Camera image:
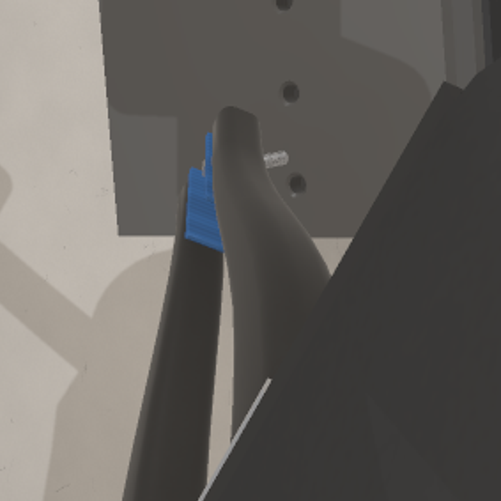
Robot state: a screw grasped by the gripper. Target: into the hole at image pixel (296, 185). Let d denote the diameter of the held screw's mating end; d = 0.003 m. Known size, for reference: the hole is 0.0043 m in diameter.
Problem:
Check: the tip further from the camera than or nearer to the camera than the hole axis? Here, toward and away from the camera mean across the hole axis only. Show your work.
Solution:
Tip at (282, 158), hole at (296, 185)
Gap along the axis ≈ 11.7 mm
Pushed straight in, it lands at (311, 153)
Its miss has a component of 20.3 px nearer to the camera
Scale that way ≈ 3.86 px/mm
Offset = 20.3 / 3.86 = 5.3 mm
Final answer: Nearer
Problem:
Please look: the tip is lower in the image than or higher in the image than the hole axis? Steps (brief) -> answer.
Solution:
Tip at (282, 158), hole at (296, 185)
Gap along the axis ≈ 11.7 mm
Pushed straight in, it lands at (311, 153)
Its miss has a component of 28.3 px toward the top of the picture
Scale that way ≈ 4.52 px/mm
Offset = 28.3 / 4.52 = 6.3 mm
Final answer: Higher
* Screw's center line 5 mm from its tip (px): (271, 160)
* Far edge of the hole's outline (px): (288, 186)
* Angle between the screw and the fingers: 37°
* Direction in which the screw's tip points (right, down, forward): [0.54, -0.10, 0.84]
